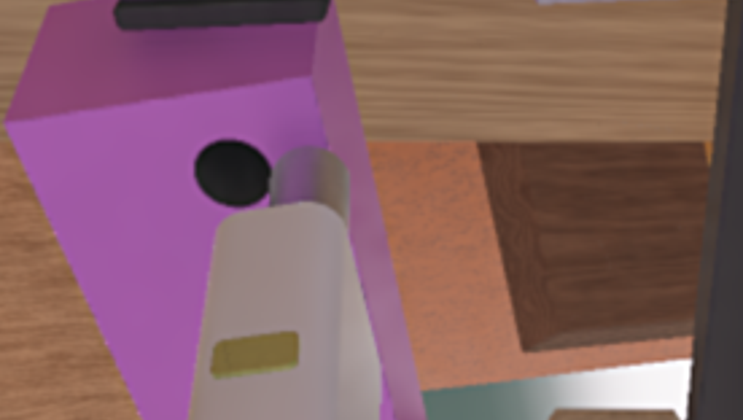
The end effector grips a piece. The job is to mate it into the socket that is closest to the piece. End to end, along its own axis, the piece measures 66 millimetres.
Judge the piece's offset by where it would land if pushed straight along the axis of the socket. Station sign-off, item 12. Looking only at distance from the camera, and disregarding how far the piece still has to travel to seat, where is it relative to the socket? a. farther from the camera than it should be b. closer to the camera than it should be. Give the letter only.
b
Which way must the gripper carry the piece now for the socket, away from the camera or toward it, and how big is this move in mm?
Away from the camera, 2 mm.
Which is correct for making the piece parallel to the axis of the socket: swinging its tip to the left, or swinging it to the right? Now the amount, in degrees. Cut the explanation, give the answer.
right, 1 deg
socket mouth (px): [233, 174]
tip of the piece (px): [311, 179]
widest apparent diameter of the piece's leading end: 79 px
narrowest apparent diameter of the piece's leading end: 68 px
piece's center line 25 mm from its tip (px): [296, 380]
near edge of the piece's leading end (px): [317, 144]
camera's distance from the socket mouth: 11.5 cm
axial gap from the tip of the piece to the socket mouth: 2 mm
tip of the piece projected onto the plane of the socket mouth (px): [312, 166]
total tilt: 1 deg
